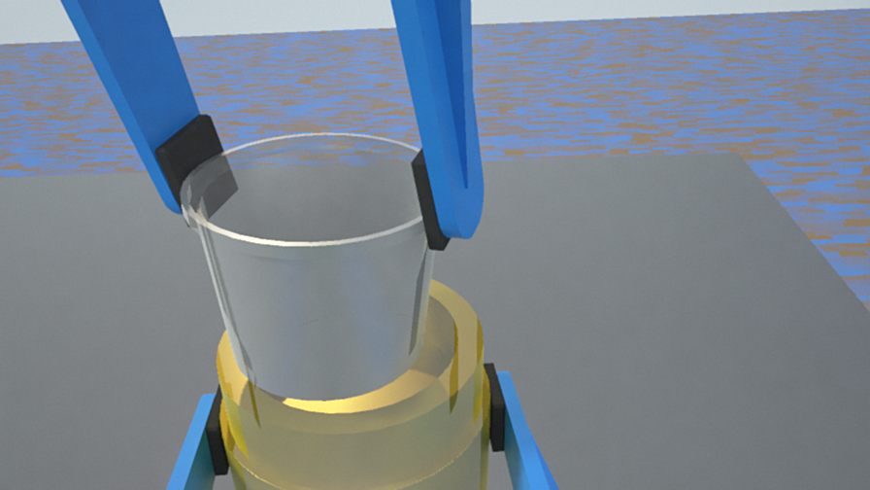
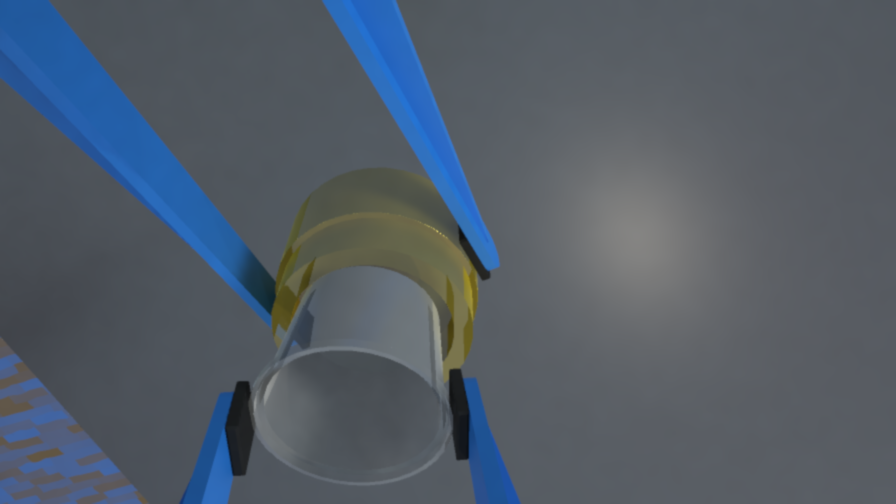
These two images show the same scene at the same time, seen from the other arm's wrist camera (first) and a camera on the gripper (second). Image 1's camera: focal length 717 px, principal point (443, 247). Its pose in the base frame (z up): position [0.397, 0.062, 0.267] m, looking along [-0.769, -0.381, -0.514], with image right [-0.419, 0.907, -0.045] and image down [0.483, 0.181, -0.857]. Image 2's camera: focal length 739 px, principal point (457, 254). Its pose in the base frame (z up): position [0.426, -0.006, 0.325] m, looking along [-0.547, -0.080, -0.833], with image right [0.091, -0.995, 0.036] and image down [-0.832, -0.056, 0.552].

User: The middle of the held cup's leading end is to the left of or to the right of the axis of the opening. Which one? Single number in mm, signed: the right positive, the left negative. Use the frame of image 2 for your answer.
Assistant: -1.1
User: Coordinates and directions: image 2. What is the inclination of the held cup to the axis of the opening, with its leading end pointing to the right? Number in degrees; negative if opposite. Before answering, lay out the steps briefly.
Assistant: Leading end at (369, 322)
20 mm back along its center line: (357, 385)
If it were straight, that would be at (360, 383)
The difference has a component of 2.4 px to the left
At about 4.85 px/mm, that's 2.4 / 4.85 = 0.5 mm
Its tail end leans asin(0.5 / 20) = 1° that way, so its leading end points to the right
Final answer: 1
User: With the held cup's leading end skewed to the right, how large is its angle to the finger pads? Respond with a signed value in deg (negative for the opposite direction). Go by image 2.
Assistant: 7
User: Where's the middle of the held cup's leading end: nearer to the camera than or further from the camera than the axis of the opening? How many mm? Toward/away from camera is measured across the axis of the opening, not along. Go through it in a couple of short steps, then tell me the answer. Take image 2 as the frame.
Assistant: Image 2: leading end at (369, 322), opening at (372, 331)
Image 1: leading end at (330, 337), opening at (352, 337)
Let g be the gap along the axis, d the offset away from image 2's camera, and s the offset to the right in image 2
s ≈ -1.1 mm
In image 2 it looks -2.0 mm out along the axis: 0.65 g + 0.76 d = -2.0
In image 1 it looks -3.7 mm across the axis (right is positive): 0.63 d - 0.78 s = -3.7
Solving: g = 5.4 mm, d = -7.2 mm
Final answer: Nearer, 7.2 mm
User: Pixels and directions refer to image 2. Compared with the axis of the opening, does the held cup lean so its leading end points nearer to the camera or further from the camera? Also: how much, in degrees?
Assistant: Nearer, 2 deg
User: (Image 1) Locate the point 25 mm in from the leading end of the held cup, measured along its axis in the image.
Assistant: (321, 207)
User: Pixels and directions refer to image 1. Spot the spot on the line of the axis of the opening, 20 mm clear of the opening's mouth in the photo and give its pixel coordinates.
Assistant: (342, 244)
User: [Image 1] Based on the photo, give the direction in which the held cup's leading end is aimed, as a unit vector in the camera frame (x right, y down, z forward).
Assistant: [-0.02, 0.87, 0.50]
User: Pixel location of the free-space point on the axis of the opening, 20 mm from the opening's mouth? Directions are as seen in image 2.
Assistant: (364, 390)
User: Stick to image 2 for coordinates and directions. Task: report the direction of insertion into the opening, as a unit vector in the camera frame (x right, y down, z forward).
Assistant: [-0.01, -0.56, 0.83]
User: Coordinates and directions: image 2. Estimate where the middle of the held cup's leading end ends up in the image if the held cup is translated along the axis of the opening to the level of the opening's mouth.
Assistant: (371, 307)
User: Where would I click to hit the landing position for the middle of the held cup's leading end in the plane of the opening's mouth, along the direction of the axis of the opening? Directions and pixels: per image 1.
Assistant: (332, 362)
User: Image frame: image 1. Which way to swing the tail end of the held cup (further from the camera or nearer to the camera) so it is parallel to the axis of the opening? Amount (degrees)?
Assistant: 0 deg
